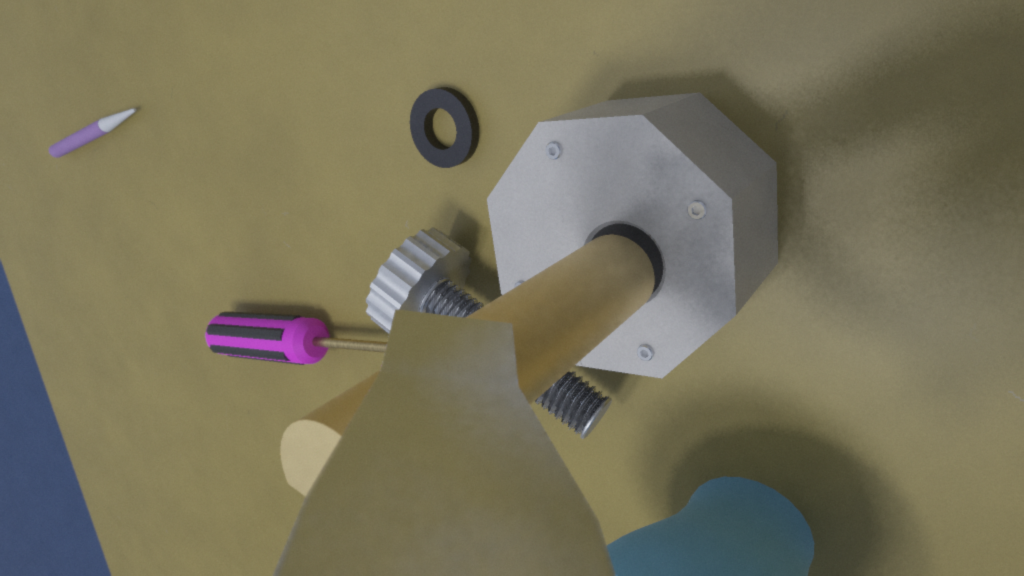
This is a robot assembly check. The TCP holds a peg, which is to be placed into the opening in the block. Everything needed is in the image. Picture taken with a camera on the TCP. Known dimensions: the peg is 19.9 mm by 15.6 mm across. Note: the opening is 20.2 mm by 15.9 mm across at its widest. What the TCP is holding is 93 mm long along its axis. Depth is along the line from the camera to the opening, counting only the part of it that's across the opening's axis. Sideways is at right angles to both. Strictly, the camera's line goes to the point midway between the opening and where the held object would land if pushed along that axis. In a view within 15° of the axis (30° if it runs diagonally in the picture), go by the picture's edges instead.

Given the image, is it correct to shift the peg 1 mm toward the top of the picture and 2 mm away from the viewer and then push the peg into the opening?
Not yet. That move goes the wrong way. Move the peg 1 mm toward the top of the picture and 2 mm toward the viewer. Then push it straight in.
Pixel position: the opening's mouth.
[622, 264]
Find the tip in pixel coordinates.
[615, 274]
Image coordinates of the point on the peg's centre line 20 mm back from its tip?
[576, 302]
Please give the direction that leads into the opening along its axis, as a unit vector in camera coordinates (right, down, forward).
[0.55, -0.34, 0.76]
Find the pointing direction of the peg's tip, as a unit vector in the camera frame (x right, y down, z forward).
[0.54, -0.33, 0.77]
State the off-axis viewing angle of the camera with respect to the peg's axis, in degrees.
31.7
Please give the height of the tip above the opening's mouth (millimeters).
3
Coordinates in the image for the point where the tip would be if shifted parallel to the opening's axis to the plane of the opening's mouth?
[620, 270]
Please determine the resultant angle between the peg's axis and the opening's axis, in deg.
1.1
